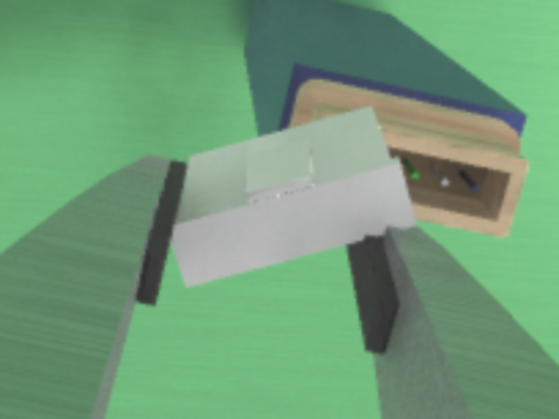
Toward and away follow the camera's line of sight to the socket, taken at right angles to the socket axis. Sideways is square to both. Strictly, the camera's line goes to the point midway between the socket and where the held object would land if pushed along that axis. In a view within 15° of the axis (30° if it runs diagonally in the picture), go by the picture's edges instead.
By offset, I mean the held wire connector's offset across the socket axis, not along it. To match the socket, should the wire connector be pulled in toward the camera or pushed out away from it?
Pushed out

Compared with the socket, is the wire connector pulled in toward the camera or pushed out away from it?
Pulled in

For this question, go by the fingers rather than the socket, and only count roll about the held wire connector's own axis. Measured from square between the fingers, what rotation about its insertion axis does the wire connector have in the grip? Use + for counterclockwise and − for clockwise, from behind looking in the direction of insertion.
29°

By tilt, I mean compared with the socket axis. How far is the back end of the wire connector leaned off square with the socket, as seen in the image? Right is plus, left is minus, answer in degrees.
-4°

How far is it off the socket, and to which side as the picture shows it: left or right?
13.8 mm to the left

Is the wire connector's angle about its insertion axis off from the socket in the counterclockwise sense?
Yes.

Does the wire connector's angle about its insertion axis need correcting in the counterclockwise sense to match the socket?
No.
